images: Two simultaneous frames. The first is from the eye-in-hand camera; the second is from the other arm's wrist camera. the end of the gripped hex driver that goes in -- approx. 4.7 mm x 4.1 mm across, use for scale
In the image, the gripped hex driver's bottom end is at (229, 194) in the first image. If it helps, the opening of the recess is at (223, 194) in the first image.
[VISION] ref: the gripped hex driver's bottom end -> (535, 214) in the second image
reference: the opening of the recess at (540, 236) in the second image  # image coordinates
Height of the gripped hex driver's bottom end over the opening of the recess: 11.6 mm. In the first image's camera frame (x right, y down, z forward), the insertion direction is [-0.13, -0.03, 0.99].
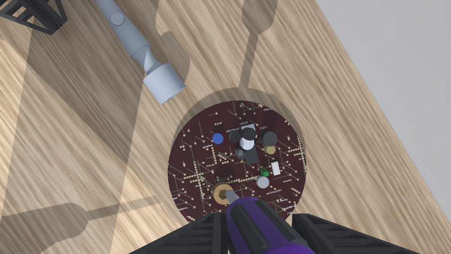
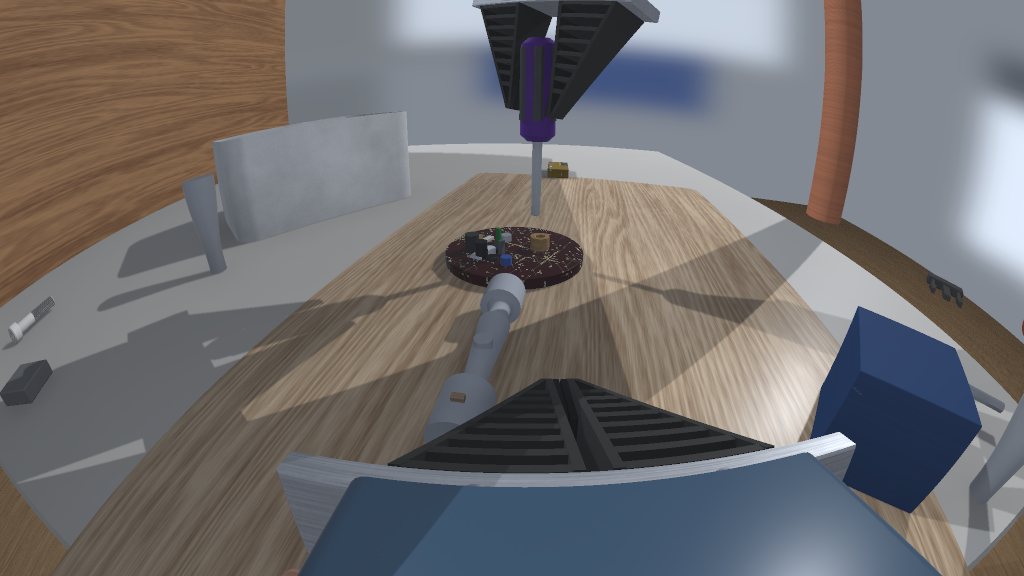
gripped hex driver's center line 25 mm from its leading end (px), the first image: (239, 209)
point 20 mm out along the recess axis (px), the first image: (230, 205)
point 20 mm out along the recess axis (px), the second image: (541, 198)
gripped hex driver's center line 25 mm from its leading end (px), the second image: (536, 165)
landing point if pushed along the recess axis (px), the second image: (534, 236)
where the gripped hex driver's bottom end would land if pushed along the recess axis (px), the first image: (226, 188)
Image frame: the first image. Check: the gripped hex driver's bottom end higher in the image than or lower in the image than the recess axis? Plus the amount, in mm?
higher, 2.7 mm
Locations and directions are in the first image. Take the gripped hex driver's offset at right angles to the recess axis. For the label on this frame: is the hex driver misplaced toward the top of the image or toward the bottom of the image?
Top
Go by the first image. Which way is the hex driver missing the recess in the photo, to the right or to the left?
It's missing it to the right.
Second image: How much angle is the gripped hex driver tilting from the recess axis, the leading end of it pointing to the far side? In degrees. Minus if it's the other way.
0
